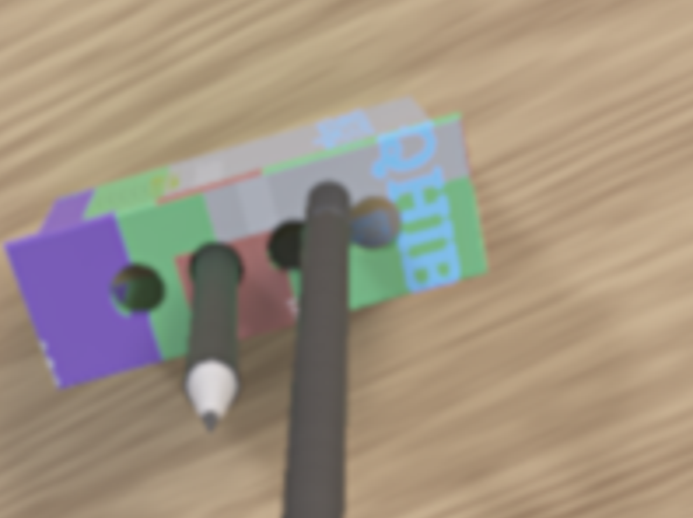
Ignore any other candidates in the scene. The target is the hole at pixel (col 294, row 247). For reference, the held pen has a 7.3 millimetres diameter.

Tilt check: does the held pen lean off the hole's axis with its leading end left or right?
right
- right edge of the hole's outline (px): (323, 247)
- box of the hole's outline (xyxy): [266, 218, 322, 276]
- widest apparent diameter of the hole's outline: 58 px
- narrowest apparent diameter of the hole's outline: 56 px
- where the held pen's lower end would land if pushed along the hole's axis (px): (325, 189)
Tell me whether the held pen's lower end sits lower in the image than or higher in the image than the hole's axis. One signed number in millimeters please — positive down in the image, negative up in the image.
-9.4
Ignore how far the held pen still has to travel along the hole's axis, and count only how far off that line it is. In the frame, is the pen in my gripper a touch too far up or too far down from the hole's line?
up
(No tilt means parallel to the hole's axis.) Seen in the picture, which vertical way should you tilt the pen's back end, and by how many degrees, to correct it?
Up, 13°
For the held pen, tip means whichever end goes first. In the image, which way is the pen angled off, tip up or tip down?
Tip up
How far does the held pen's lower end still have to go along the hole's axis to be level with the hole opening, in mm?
Unclear from nearly end-on: about 0 to 17 mm. A side view would settle it.
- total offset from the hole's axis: 10.7 mm
